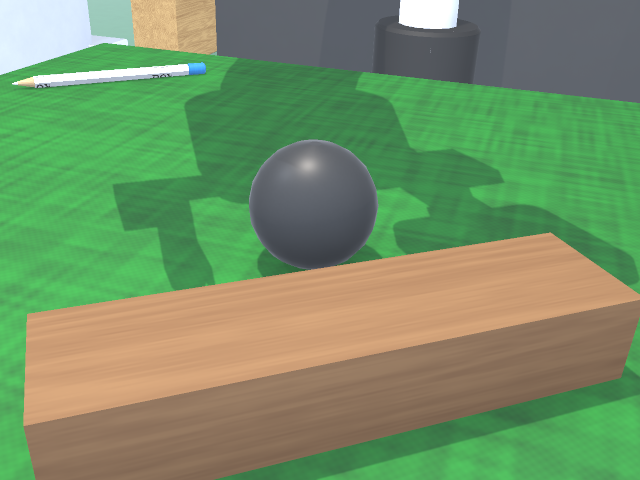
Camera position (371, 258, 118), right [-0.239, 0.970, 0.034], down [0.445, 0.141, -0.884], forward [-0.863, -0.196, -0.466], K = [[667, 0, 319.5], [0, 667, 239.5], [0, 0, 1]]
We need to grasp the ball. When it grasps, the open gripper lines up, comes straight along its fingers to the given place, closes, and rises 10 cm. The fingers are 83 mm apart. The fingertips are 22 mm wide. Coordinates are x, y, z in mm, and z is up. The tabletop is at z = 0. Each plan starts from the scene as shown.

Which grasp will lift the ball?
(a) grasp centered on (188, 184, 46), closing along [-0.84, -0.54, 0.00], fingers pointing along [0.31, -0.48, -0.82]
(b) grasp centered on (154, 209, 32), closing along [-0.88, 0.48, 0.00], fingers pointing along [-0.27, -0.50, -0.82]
(b)

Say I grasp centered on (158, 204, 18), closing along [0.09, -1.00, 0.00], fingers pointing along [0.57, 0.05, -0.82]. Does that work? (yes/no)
yes

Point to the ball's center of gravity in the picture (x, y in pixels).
(313, 205)
